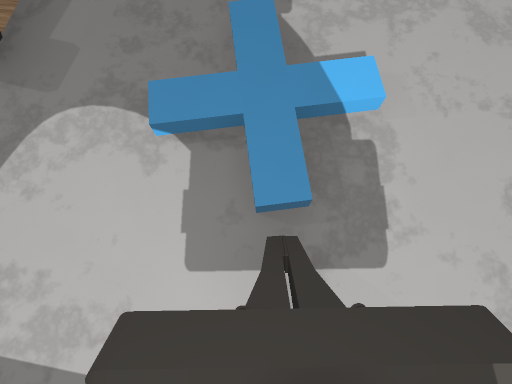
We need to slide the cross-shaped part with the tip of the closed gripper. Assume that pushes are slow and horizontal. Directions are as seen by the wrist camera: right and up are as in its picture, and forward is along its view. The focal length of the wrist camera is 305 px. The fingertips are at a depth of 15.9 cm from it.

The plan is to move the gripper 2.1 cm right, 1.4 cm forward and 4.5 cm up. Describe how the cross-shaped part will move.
It slides, and turns counterclockwise by about 15° (seen from above).
